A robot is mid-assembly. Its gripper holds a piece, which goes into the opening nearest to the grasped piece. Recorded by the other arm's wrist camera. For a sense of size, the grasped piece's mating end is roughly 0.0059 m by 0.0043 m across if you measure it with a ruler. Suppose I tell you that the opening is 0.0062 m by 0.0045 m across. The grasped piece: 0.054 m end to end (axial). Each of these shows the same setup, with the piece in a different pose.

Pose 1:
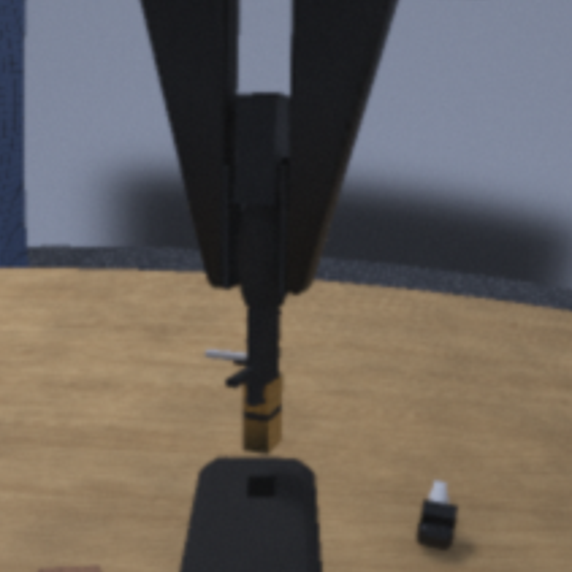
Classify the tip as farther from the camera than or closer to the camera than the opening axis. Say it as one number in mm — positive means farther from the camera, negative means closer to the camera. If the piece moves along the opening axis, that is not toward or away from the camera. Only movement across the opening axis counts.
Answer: 4.2
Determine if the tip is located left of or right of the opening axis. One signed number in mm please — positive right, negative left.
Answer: 0.0

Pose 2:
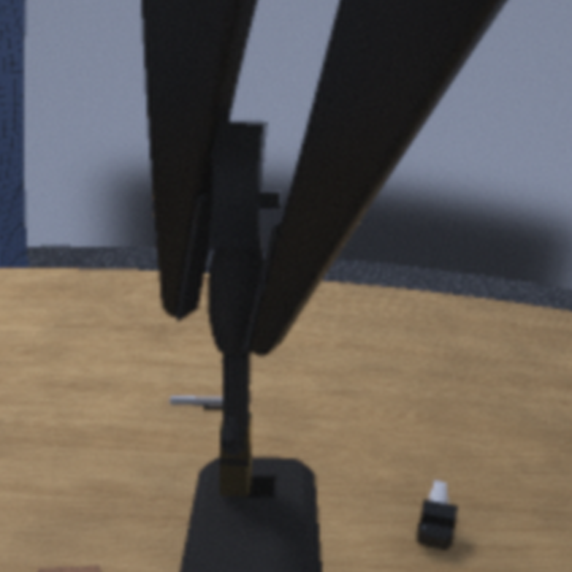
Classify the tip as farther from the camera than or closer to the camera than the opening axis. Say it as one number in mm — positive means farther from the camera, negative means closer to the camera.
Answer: -1.7
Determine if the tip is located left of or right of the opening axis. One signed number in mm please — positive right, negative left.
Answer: -3.9

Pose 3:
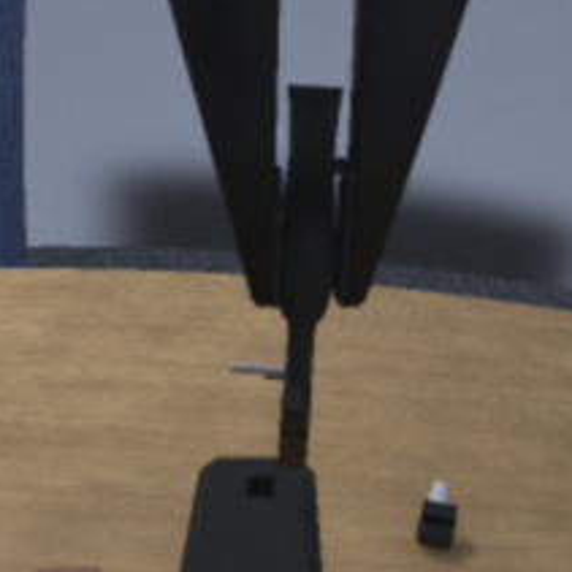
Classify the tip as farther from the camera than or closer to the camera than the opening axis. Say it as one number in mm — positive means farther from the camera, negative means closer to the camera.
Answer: -1.1
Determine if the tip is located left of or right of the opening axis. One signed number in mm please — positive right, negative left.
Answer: 4.7

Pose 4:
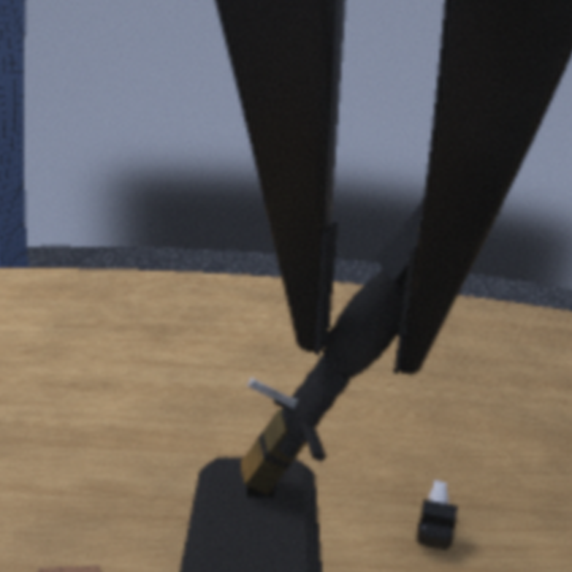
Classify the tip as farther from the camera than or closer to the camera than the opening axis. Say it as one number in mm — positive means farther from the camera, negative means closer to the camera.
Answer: 0.0
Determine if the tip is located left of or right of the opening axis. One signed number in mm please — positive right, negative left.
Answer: -1.2

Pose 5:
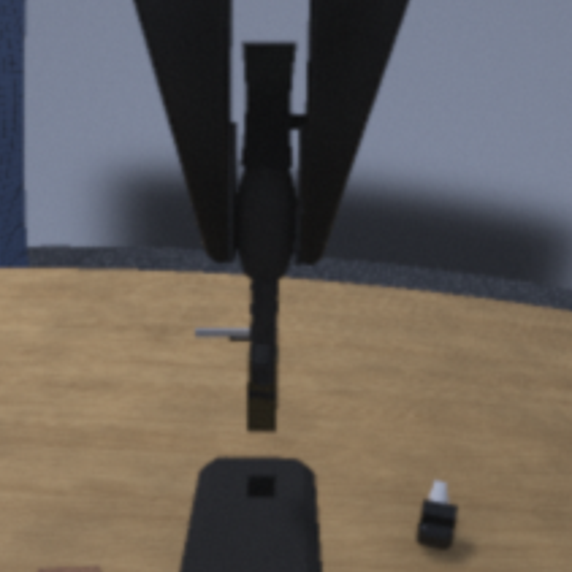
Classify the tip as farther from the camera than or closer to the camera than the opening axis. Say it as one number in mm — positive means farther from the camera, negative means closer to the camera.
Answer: -0.1
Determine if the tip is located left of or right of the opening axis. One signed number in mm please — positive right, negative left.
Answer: 0.0

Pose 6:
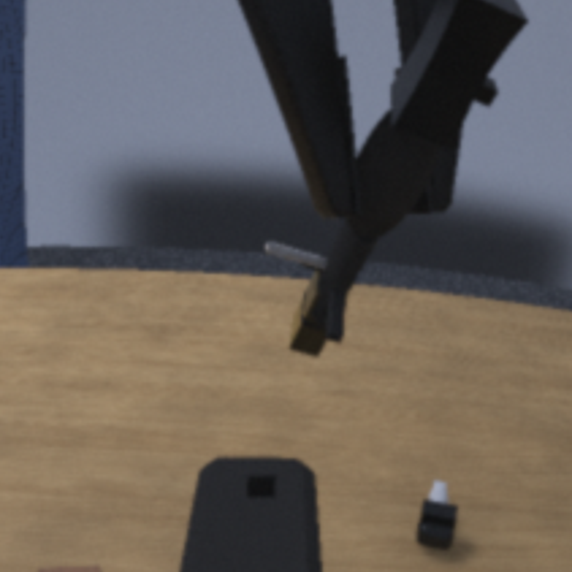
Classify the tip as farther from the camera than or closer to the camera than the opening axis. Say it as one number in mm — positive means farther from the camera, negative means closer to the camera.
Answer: 0.2
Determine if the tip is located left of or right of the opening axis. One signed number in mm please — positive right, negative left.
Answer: 5.7

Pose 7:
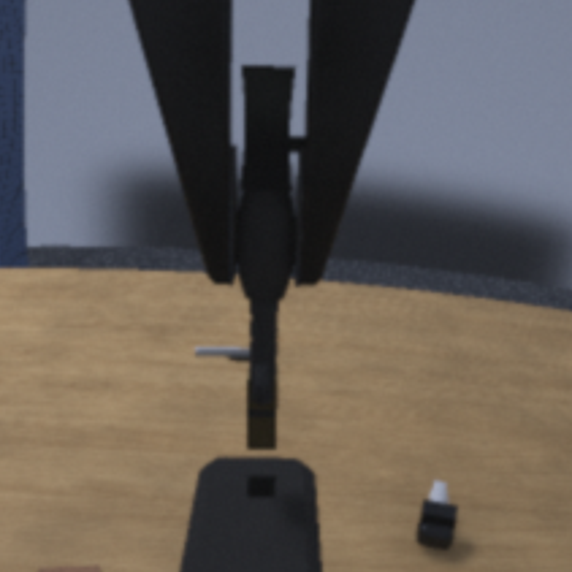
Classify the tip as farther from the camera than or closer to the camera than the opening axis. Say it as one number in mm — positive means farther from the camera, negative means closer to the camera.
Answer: 0.0
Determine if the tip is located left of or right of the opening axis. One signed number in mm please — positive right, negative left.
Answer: 0.0

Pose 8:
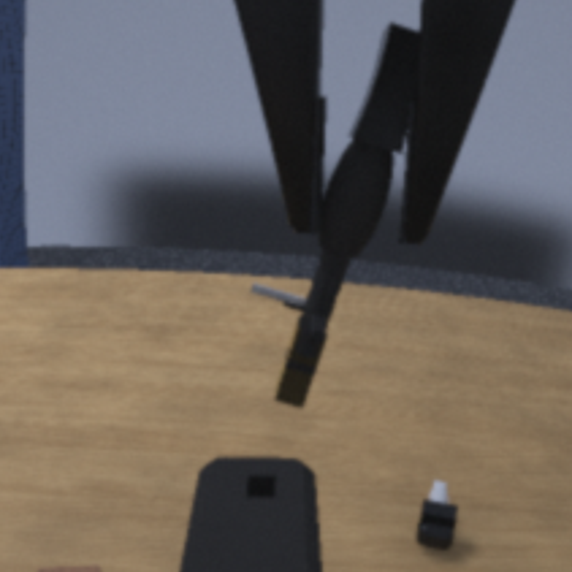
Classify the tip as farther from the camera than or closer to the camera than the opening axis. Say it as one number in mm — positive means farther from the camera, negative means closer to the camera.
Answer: 0.1
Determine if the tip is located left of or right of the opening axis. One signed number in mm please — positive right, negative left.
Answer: 3.8
